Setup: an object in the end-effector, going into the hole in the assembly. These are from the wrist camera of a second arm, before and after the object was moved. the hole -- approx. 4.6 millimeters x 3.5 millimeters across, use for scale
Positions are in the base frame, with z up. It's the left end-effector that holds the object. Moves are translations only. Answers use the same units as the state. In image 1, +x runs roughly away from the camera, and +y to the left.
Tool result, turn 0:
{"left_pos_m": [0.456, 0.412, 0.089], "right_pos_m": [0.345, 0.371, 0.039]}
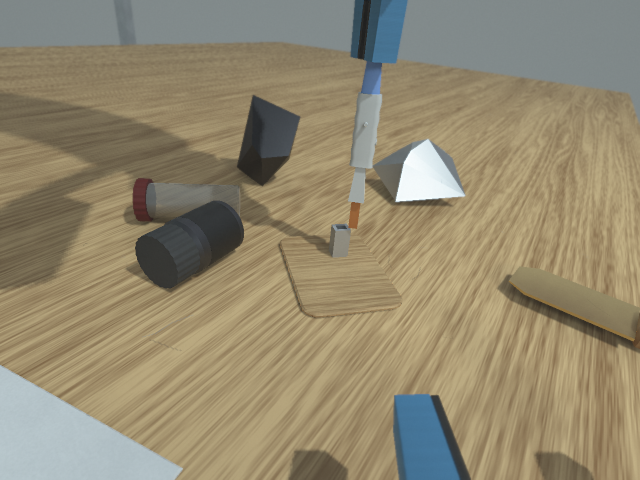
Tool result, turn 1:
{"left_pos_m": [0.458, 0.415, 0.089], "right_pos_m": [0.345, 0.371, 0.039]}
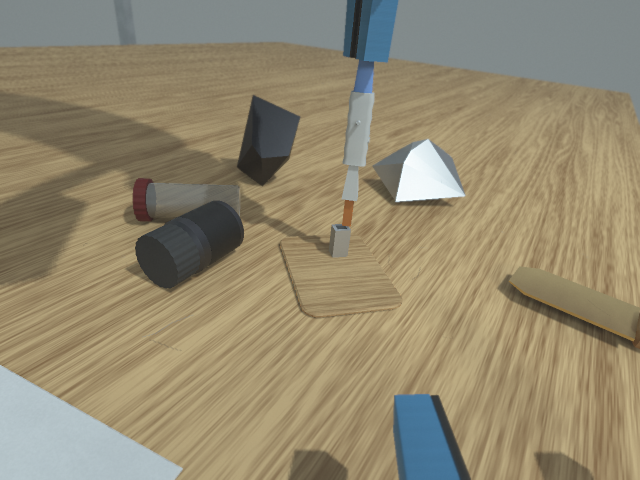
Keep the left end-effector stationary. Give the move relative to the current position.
[0.000, 0.000, 0.000]
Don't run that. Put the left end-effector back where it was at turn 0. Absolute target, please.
[0.456, 0.412, 0.089]
